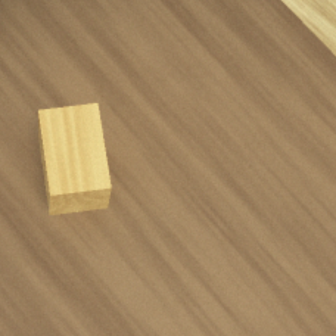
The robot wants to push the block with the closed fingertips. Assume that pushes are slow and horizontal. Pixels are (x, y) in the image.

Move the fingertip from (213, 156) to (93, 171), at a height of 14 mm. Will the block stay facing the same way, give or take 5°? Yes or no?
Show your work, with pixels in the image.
In the image, it goes mostly left.
The center of mass is at (73, 159).
The push's line passes below the center of mass.
Pushing left, below the center of mass, turns it clockwise.
Answer: No
